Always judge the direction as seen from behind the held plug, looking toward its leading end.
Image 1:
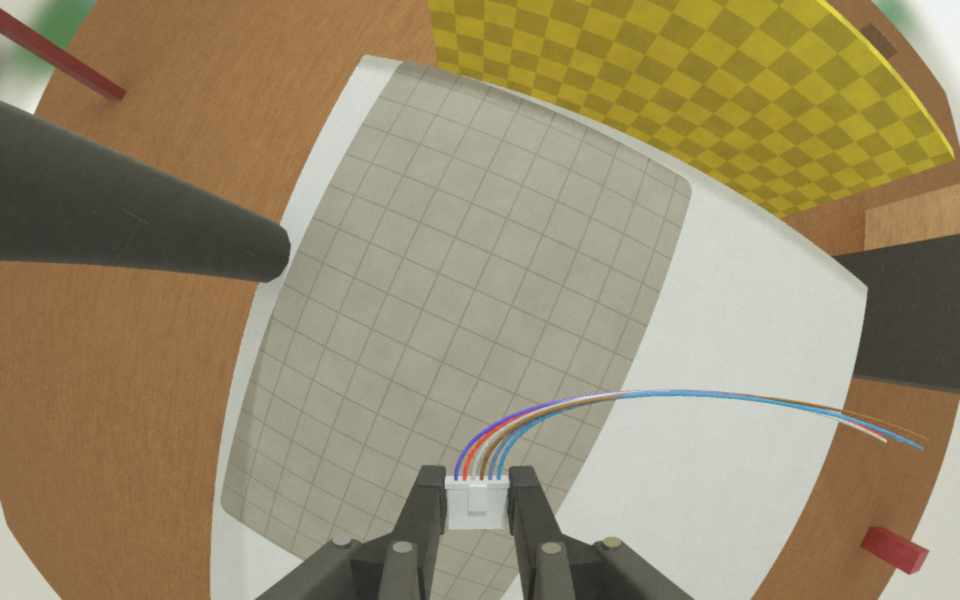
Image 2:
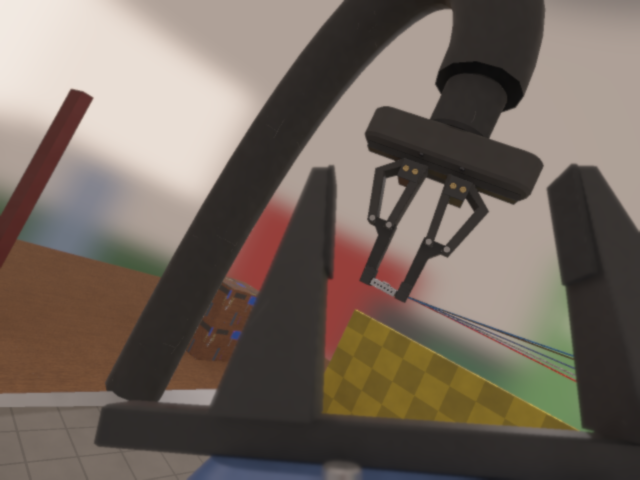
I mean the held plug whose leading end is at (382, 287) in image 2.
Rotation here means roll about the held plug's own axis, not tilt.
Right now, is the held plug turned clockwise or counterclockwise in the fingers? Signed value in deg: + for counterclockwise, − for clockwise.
3
